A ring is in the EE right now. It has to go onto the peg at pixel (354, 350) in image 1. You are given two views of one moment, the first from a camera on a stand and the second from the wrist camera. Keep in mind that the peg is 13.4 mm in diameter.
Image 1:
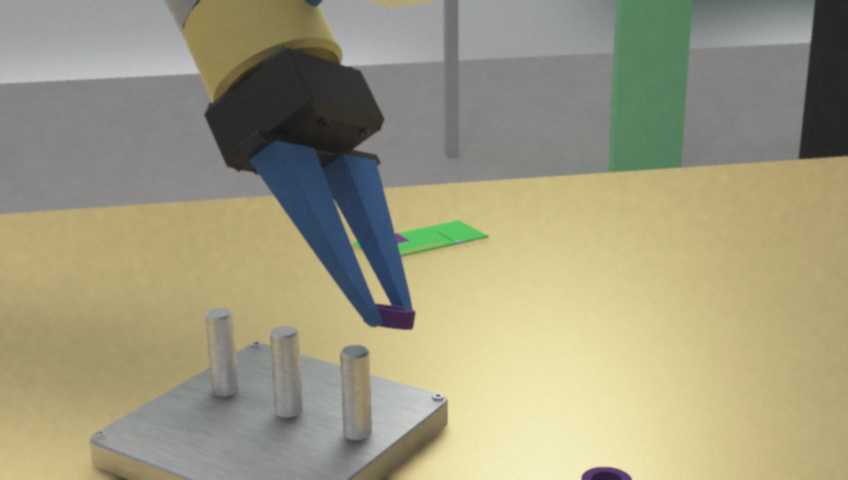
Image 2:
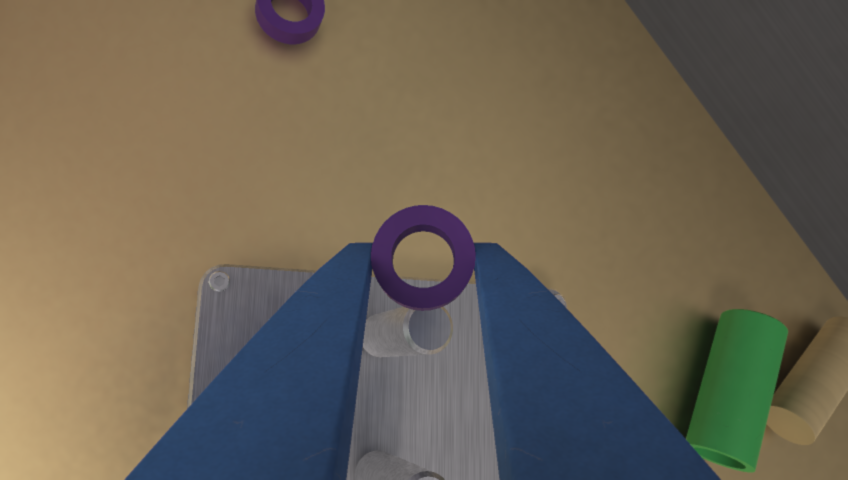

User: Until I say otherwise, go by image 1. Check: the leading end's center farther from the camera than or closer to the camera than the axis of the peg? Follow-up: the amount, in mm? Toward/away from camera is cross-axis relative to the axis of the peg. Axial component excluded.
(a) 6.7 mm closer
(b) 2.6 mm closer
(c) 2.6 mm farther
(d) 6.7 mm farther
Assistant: b
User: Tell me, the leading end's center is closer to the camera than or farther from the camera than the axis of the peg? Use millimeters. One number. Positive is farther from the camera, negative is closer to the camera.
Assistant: -2.6
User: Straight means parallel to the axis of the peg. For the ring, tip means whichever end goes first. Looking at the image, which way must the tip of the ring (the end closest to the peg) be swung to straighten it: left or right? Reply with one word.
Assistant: right
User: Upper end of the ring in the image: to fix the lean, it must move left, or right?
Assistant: left
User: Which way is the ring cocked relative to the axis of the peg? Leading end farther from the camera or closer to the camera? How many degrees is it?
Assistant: closer, 18°
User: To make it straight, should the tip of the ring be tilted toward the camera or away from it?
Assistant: The tip should be tilted 18° away from the camera.
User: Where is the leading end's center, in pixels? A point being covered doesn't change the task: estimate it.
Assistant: (388, 325)
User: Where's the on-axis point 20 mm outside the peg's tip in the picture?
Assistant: (353, 309)
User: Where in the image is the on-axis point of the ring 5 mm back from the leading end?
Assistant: (389, 314)
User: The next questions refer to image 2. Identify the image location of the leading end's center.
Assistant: (423, 261)
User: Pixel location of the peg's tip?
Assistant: (429, 327)
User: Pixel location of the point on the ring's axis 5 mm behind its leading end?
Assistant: (423, 257)
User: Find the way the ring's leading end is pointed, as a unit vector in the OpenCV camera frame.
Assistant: [0.00, 0.18, 0.98]
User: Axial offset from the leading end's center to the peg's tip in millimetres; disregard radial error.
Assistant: 13.0 mm
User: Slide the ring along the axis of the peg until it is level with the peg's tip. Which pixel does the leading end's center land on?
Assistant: (405, 269)
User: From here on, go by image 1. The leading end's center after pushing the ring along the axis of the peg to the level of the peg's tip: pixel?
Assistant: (388, 351)
